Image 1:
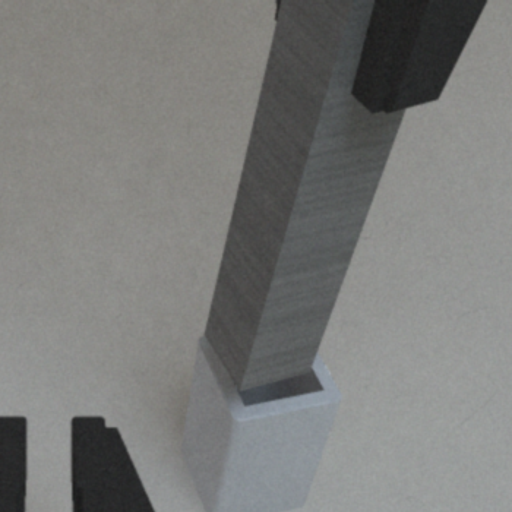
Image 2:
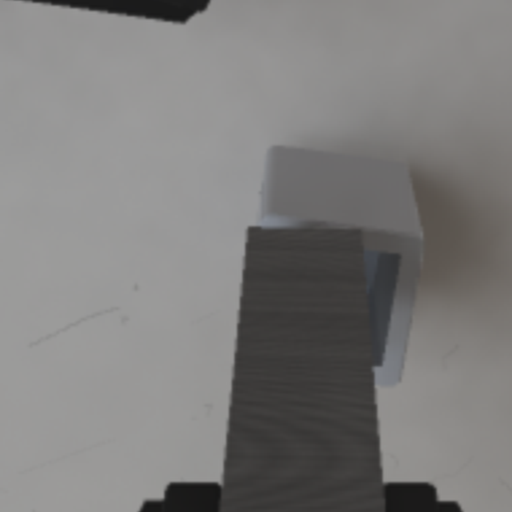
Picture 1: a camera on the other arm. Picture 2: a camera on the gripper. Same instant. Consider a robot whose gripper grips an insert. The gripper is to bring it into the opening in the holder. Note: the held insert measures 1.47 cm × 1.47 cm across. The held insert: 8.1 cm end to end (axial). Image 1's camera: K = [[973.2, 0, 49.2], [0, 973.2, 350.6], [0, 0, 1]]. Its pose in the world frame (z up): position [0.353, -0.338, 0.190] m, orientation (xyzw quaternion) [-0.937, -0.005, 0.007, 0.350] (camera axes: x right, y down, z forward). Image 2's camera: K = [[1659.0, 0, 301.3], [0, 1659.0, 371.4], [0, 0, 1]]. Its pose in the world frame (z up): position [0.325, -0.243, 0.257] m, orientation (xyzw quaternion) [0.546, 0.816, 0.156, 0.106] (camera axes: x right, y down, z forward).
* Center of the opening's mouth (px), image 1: (268, 366)
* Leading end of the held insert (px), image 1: (256, 353)
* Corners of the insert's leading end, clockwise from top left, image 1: (203, 334), (271, 317), (310, 372), (239, 391)
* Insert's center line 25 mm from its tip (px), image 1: (285, 254)
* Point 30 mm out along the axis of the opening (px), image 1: (295, 258)
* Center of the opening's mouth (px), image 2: (332, 303)
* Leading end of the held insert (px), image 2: (303, 281)
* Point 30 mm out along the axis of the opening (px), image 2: (335, 385)
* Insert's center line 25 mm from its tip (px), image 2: (302, 359)
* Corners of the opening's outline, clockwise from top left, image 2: (280, 237), (401, 254), (382, 367), (264, 351)
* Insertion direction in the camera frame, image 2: [0.00, -0.37, 0.93]
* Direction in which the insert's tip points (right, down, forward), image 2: [0.00, -0.42, 0.91]
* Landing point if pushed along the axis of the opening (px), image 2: (303, 254)
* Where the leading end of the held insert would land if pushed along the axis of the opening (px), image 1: (247, 391)
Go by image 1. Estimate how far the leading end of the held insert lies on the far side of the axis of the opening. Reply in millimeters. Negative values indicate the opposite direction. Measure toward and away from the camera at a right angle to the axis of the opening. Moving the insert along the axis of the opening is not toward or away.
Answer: -7.6
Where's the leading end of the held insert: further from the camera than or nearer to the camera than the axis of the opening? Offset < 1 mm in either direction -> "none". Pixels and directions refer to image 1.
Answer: Nearer
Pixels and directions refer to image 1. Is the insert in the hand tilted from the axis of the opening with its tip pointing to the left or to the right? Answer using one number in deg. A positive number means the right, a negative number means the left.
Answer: -2
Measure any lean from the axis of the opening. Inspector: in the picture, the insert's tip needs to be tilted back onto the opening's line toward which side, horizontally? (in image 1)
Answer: Right
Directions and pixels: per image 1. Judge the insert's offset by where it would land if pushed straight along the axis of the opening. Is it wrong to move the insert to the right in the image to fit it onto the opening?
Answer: No
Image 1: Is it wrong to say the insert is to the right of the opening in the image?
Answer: Yes
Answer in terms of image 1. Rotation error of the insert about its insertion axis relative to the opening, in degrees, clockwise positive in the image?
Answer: -7
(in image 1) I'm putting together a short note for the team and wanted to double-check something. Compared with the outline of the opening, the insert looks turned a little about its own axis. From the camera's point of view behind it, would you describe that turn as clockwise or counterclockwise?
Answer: Counterclockwise
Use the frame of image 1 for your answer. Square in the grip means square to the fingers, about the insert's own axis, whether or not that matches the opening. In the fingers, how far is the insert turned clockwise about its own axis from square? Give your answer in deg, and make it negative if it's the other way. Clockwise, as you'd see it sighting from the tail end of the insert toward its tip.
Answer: +1
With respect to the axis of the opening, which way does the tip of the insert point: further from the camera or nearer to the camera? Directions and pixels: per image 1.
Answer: Nearer
